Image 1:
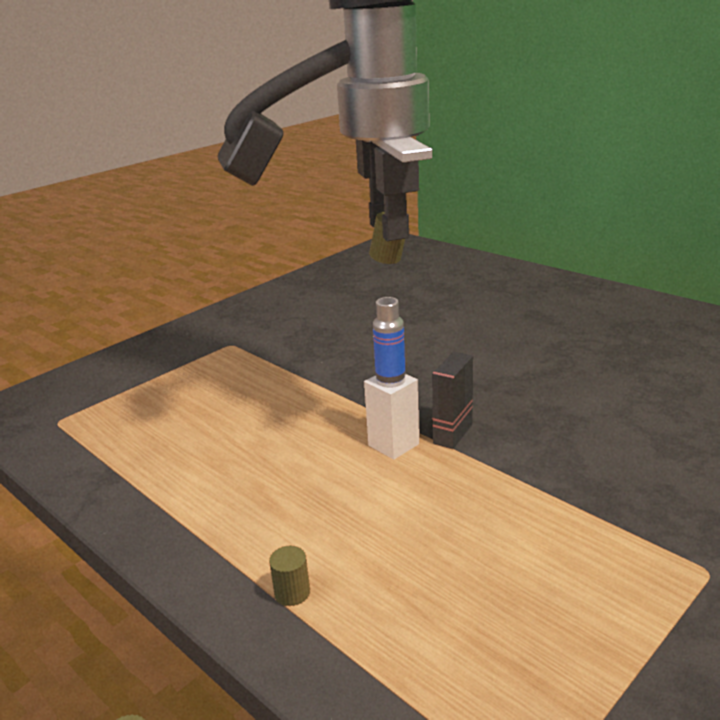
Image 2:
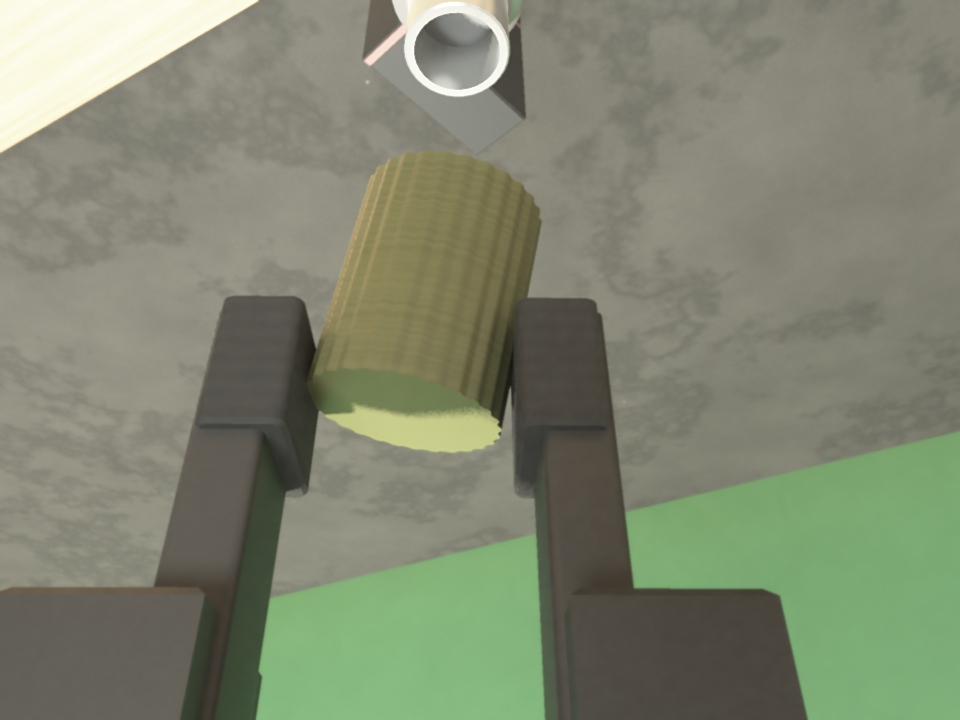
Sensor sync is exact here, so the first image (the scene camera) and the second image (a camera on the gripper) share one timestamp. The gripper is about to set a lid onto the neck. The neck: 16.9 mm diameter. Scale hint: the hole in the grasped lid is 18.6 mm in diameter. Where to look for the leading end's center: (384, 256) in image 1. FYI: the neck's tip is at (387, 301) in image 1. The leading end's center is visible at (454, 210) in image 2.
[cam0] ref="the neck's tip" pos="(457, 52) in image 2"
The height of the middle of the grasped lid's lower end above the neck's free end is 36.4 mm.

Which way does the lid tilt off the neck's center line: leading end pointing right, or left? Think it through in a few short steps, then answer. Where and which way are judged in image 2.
Leading end at (454, 210)
20 mm back along its center line: (421, 340)
If it were straight, that would be at (451, 327)
The difference has a component of 30.4 px left
At about 8.23 px/mm, that's 30.4 / 8.23 = 3.7 mm
Its rear end leans asin(3.7 / 20) = 11° that way, so its leading end points right
=> Right

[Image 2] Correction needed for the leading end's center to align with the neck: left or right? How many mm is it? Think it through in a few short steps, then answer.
Leading end at (454, 210), neck at (457, 52)
Gap along the axis ≈ 36.4 mm
Pushed straight on, it lands at (457, 52)
Its miss has a component of 0.5 px right
Scale that way ≈ 6.24 px/mm
Offset = 0.5 / 6.24 = 0.1 mm
=> 0.1 mm left

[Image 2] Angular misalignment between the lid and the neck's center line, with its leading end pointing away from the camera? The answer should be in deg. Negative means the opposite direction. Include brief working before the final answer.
Leading end at (454, 210)
20 mm back along its center line: (421, 340)
If it were straight, that would be at (451, 327)
The difference has a component of 18.8 px farther from the camera
At about 5.08 px/mm, that's 18.8 / 5.08 = 3.7 mm
Its rear end leans asin(3.7 / 20) = 11° that way, so its leading end points closer to the camera
=> -11

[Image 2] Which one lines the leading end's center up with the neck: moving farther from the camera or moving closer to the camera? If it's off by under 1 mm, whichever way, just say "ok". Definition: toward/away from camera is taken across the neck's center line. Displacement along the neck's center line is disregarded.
ok

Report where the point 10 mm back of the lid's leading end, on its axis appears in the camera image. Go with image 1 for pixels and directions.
(387, 244)

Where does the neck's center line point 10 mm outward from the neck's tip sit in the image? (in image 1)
(386, 289)

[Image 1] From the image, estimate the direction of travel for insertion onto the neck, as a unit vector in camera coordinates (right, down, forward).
[0.06, 0.88, 0.47]

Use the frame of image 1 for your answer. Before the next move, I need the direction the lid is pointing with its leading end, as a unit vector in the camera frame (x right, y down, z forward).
[-0.17, 0.80, 0.58]

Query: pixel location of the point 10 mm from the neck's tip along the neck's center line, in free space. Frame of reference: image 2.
(456, 91)

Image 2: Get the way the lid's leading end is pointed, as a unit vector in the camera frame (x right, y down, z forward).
[0.19, -0.88, 0.43]

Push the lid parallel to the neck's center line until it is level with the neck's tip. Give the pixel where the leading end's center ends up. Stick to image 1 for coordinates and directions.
(387, 301)

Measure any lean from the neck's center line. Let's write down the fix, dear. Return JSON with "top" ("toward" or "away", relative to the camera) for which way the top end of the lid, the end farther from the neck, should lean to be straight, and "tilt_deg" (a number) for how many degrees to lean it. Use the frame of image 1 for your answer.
{"top": "away", "tilt_deg": 8}
